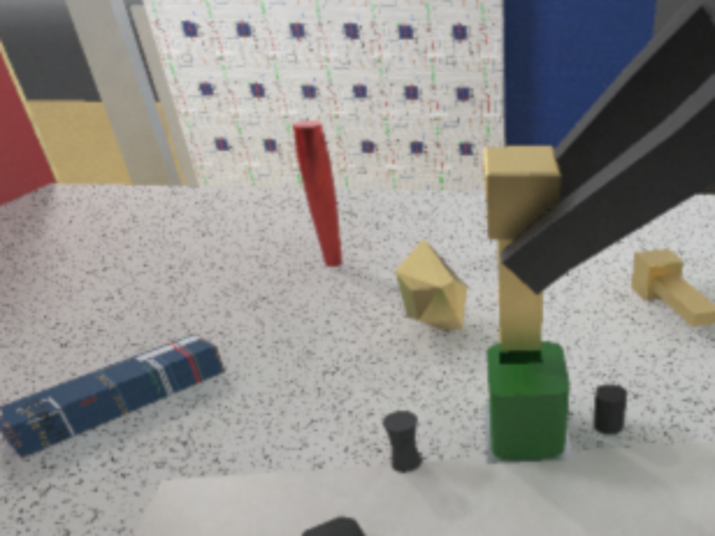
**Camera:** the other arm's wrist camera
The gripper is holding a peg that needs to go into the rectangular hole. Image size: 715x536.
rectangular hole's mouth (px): (520, 357)
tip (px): (520, 344)
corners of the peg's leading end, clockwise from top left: (499, 339), (540, 337), (541, 349), (500, 350)
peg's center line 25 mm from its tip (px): (520, 302)
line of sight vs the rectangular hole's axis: 53 deg
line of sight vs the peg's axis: 54 deg
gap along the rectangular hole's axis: 8.7 mm
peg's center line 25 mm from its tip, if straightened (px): (520, 302)
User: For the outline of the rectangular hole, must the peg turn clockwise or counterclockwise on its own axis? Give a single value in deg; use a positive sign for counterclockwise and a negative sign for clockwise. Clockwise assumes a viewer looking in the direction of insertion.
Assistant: 0
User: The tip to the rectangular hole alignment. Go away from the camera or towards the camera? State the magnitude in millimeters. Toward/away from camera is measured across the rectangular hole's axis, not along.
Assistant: 0.2 mm away
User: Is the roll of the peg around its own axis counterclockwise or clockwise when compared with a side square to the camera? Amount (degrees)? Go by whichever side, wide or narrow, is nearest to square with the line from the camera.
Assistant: 4 deg counterclockwise
